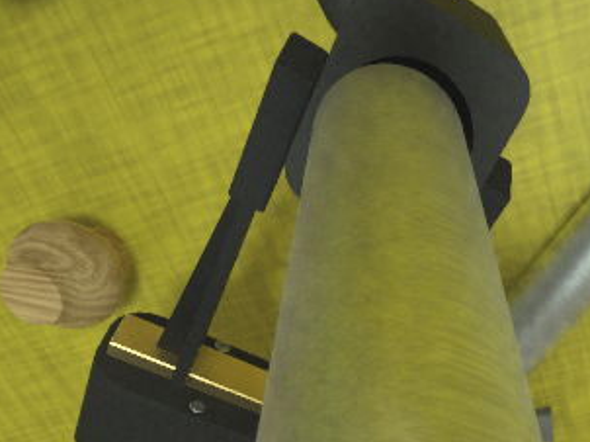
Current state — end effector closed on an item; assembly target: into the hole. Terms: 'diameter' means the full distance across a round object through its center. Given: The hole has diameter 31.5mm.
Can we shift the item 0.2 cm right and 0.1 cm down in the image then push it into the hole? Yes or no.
No. Tilt the item's back end 4 degrees up in the image, pivoting on its tip. Then make that move, and slide it straight in.
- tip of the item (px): [389, 146]
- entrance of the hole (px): [402, 136]
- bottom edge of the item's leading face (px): [395, 218]
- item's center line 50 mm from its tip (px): [394, 262]
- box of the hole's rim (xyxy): [329, 56, 472, 207]
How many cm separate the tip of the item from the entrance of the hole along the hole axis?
Unclear from nearly end-on: roughly 0.2 to 2 cm. A side view would settle it.
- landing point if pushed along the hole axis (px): [390, 130]
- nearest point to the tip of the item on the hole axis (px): [401, 152]
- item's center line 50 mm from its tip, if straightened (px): [381, 242]
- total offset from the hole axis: 0.3 cm
